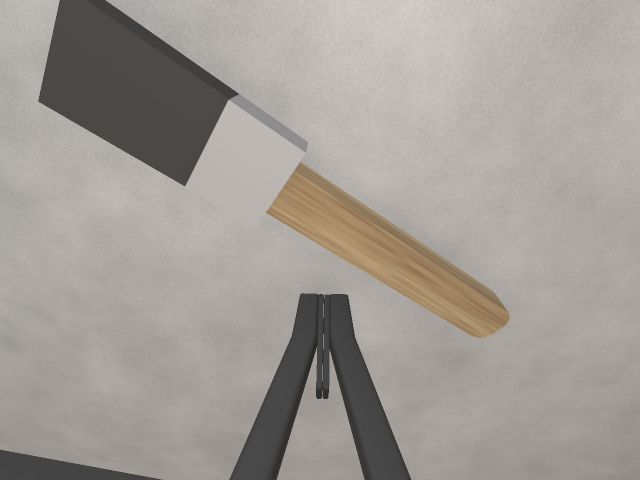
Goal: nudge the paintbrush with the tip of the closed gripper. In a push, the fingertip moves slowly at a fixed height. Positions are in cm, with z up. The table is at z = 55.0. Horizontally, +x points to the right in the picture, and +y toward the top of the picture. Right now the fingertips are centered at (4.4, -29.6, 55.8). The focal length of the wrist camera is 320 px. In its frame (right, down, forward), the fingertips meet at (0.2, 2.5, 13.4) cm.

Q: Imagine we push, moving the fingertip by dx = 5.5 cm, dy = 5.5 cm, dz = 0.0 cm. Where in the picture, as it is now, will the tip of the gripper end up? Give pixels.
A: (492, 176)

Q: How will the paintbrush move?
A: It slides, and turns counterclockwise by about 35° (seen from above).

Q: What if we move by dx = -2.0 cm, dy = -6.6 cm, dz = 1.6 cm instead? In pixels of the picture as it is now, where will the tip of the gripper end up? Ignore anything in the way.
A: (282, 428)

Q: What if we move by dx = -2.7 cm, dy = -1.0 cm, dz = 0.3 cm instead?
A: (261, 322)
